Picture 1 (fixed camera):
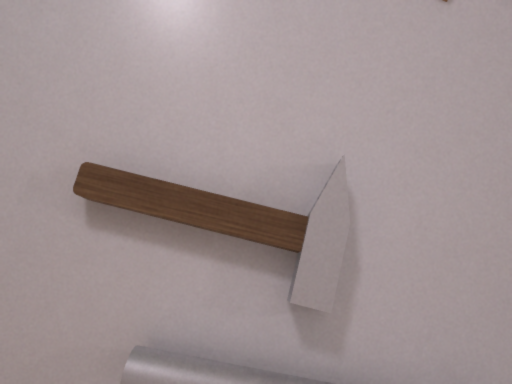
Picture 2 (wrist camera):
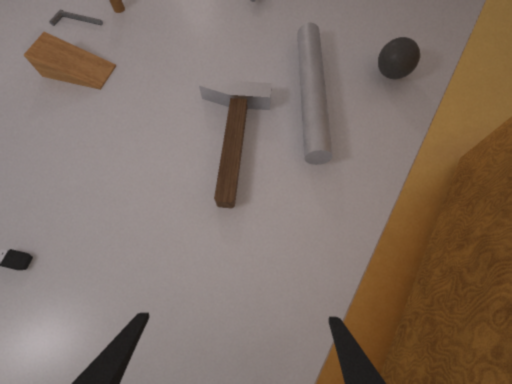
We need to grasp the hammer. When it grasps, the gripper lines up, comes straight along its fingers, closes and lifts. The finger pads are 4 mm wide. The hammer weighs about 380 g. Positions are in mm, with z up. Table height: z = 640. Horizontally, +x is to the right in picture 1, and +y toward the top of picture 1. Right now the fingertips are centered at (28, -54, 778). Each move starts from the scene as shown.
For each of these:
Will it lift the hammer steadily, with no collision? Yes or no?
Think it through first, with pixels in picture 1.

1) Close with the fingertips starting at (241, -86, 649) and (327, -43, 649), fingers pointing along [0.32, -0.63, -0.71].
Open fingertips: (228, 241) and (362, 175)
Their height above the table: 9 mm
Way in: a finger hits the hammer at (213, 227).
Answer: No

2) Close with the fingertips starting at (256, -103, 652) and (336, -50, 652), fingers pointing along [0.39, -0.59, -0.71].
Open fingertips: (251, 269) and (377, 184)
Their height above the table: 12 mm
Way in: clear.
The fingers overlap it by 19 mm from their tips.
They meet a corner or a slope.
That's too steep for friction to hold.
Answer: No
